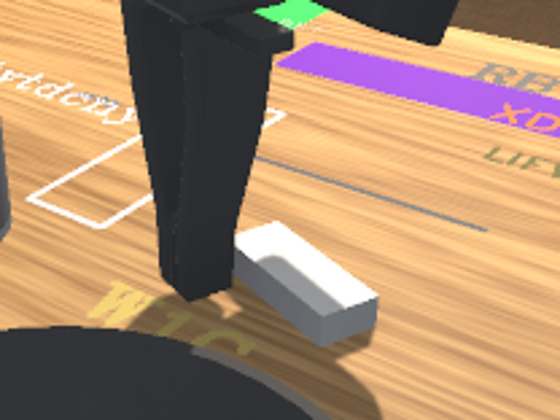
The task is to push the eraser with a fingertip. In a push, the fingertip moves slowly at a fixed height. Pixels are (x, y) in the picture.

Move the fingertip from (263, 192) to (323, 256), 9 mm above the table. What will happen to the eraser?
It slides along with almost no turn.
